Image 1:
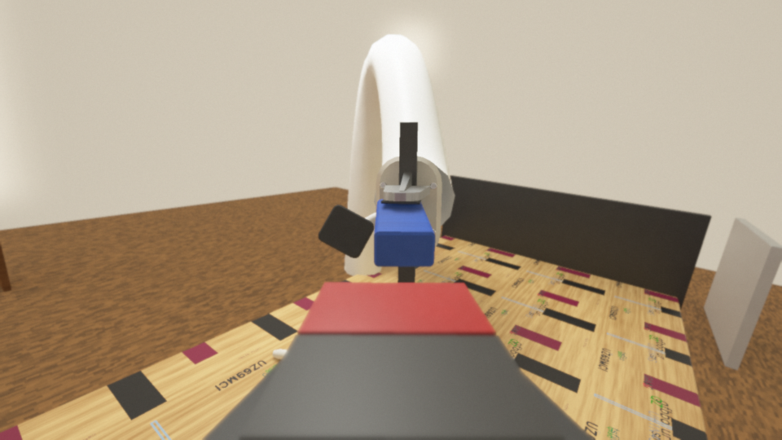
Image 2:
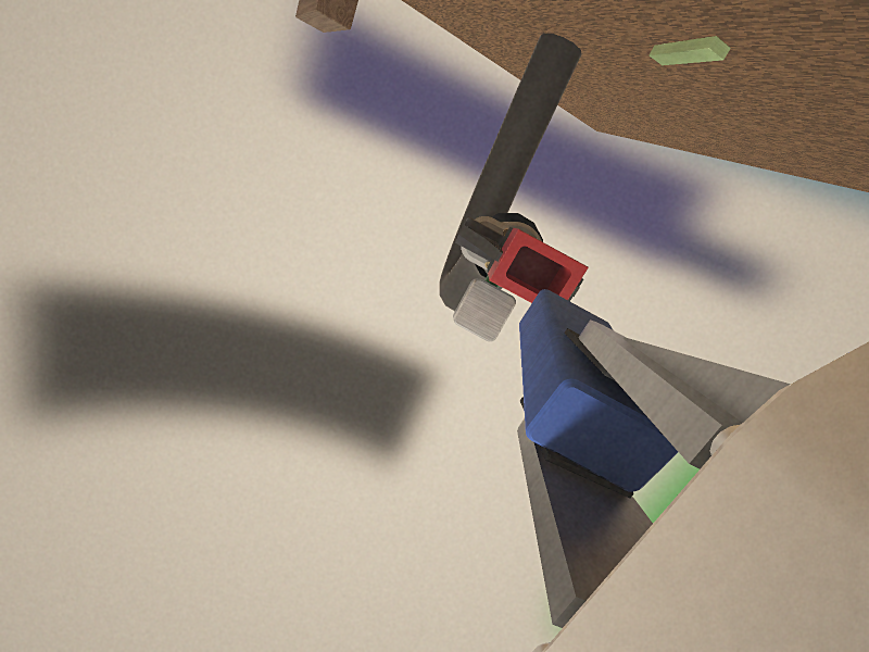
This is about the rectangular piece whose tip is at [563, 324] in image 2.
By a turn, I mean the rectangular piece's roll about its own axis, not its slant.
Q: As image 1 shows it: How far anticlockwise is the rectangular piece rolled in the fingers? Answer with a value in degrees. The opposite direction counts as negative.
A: 0.0
